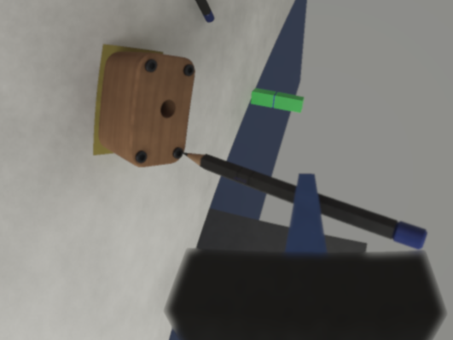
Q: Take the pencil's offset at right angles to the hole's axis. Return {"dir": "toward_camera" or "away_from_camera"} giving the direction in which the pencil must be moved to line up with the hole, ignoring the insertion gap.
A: {"dir": "toward_camera"}
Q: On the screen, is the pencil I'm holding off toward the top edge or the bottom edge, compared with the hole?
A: bottom
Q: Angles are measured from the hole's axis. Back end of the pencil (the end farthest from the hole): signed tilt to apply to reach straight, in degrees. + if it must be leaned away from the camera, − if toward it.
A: -5°
